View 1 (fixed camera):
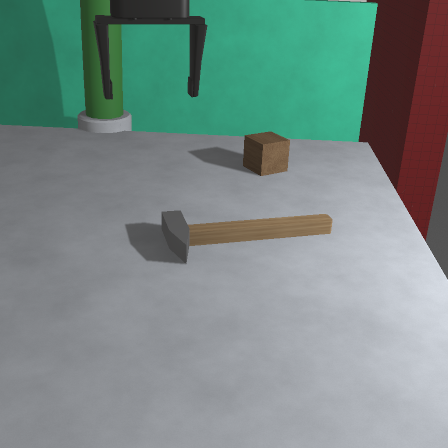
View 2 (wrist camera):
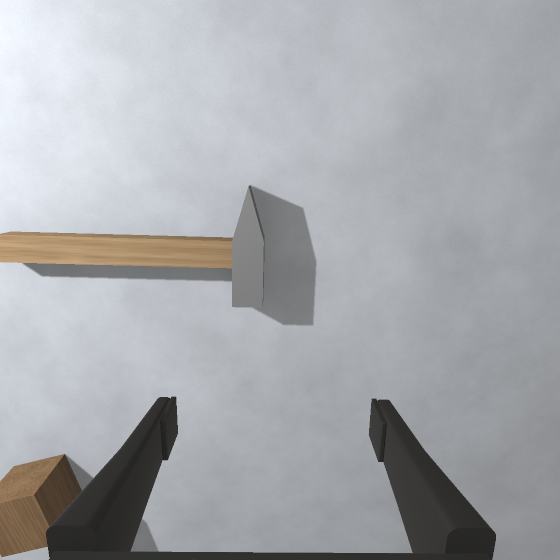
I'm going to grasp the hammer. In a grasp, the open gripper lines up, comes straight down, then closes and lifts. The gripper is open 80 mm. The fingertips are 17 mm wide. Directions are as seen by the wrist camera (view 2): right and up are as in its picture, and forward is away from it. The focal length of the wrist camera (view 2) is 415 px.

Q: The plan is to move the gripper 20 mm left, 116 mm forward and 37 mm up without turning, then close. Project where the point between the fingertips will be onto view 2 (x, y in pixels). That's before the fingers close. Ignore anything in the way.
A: (247, 307)

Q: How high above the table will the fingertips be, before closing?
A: 28 mm

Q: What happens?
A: The fingers miss it, and close on air.

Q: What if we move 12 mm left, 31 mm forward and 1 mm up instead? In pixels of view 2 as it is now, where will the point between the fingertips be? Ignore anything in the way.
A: (250, 393)

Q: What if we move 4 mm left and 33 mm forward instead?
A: (266, 393)

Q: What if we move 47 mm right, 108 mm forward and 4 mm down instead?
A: (345, 369)

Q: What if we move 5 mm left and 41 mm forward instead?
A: (264, 389)
